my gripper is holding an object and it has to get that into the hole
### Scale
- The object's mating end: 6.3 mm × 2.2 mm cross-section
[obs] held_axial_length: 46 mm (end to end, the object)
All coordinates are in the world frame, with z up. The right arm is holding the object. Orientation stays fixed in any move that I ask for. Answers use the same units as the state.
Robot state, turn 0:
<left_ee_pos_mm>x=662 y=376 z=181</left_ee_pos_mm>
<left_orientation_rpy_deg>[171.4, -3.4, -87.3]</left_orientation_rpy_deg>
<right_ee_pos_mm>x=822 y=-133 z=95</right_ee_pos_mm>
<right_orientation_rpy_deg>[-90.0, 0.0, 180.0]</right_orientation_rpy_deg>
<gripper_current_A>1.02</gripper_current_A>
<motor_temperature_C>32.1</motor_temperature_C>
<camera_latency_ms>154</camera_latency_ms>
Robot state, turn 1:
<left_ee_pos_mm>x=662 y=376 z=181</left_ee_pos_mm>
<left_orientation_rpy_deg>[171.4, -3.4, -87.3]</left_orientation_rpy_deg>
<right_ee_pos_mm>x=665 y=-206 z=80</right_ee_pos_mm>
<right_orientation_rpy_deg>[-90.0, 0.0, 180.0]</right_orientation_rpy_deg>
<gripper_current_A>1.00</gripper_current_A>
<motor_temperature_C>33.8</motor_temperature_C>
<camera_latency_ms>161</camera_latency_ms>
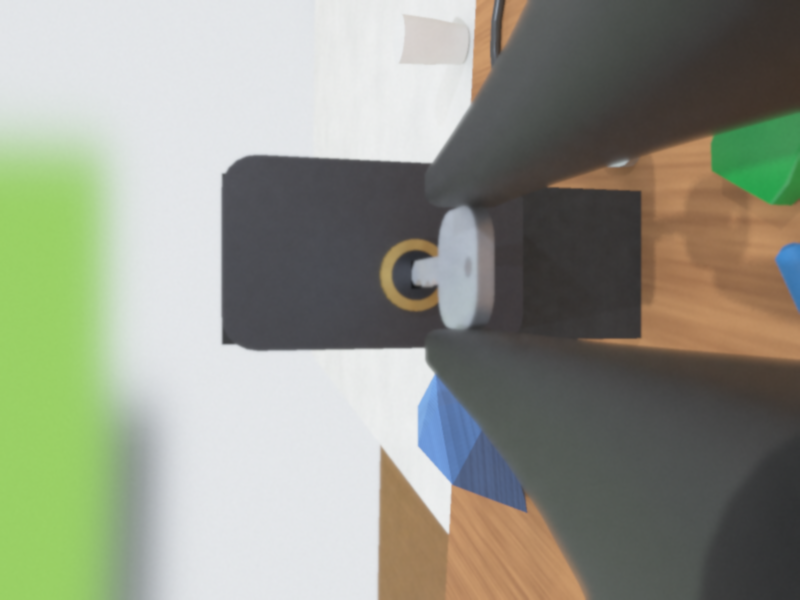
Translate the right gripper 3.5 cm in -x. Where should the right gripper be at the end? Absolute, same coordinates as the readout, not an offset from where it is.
x=630 y=-206 z=80
